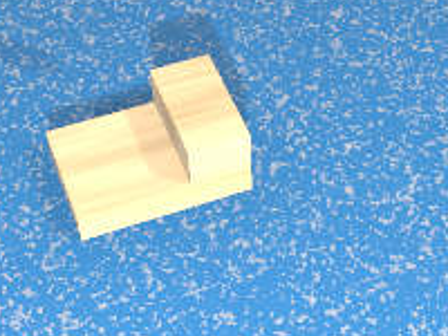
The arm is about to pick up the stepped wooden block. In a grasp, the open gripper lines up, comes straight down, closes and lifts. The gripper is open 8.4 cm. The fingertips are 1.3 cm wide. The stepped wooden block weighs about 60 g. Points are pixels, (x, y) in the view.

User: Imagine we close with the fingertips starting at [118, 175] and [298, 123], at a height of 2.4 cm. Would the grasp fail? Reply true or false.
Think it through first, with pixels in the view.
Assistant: Way in: clear.
The fingers overlap it by 1.2 cm from their tips.
Width at the pads: 2.7 cm
Once gripped, the pads press on it head-on.
Weight: about 60 g
Center of mass: [164, 147], 2.5 cm horizontally from the middle of where it's gripped
The pads can hold that.
Answer: false
